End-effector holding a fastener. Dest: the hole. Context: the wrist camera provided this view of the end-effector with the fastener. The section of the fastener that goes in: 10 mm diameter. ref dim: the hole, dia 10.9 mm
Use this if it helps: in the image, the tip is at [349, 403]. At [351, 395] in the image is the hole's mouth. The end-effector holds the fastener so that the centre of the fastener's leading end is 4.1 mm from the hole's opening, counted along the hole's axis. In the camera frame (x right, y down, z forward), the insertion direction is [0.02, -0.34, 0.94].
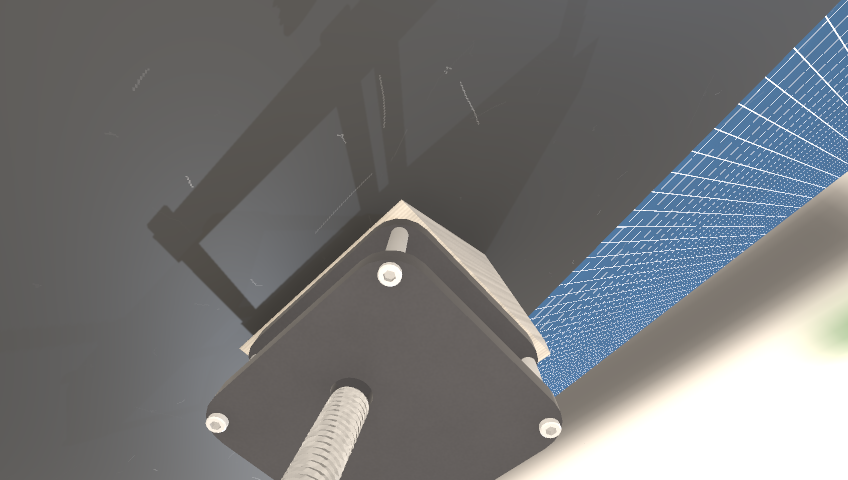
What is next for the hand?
Tilt the fastener's back end 8° right and 5° farther from the camera, pivoting on its tip. Move the fastener 1.3 mm farther from the camera. Then push it straight in.
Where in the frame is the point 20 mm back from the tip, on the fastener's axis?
[317, 468]
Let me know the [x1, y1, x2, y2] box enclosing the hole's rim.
[329, 377, 372, 412]
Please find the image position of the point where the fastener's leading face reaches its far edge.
[345, 419]
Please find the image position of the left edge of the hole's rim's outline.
[330, 390]
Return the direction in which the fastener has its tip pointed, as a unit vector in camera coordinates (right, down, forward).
[0.13, -0.22, 0.97]
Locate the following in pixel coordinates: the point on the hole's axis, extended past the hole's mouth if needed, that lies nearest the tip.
[348, 407]
